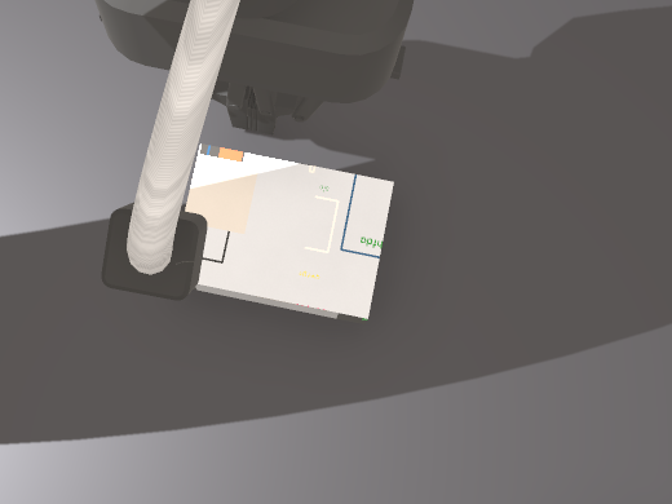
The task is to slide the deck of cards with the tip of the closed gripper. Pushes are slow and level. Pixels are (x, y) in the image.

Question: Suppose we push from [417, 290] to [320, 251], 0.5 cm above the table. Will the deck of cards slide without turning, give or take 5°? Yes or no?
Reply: Yes
